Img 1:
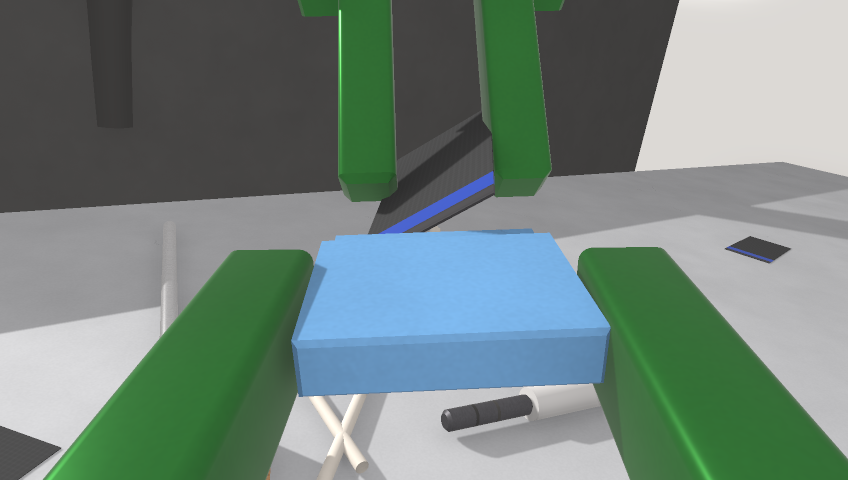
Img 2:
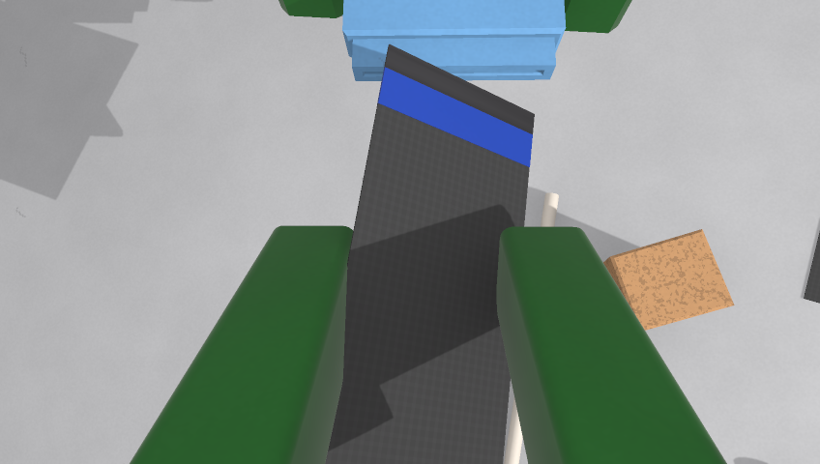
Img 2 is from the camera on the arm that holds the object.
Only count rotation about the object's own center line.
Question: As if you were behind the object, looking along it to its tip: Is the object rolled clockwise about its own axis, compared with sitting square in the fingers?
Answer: Yes
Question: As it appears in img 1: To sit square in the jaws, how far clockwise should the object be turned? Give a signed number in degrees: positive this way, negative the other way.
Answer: 31
